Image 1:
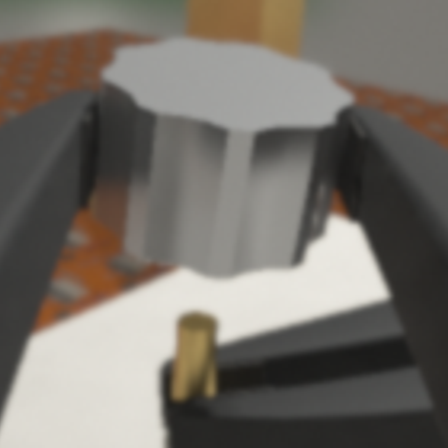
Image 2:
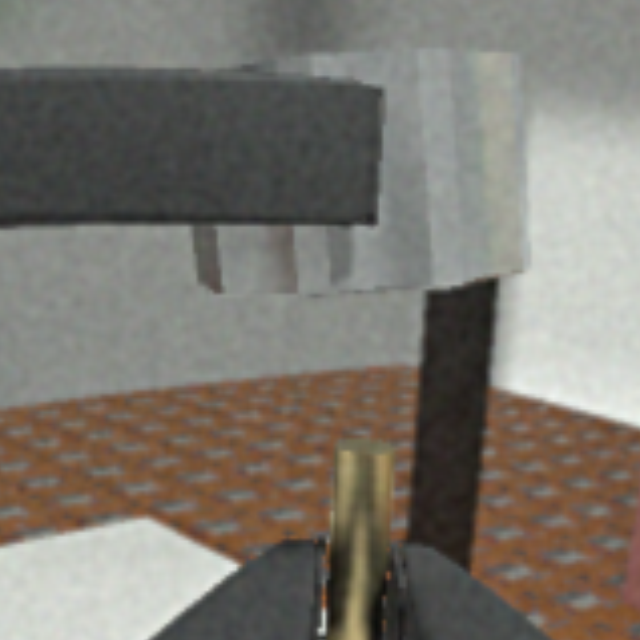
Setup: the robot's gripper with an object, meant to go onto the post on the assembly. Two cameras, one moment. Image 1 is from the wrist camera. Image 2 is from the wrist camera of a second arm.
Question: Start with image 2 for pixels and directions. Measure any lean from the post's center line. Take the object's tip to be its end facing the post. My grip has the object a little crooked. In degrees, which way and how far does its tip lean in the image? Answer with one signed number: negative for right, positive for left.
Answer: -7.5°
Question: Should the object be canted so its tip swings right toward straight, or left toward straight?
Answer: Left
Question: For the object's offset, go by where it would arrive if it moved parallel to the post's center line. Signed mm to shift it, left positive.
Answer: -1.3 mm
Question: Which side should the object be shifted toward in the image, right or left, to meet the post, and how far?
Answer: Right, 1.3 mm
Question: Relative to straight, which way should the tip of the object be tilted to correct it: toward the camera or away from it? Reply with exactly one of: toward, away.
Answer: toward
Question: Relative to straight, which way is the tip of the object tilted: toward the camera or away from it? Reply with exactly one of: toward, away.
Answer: away
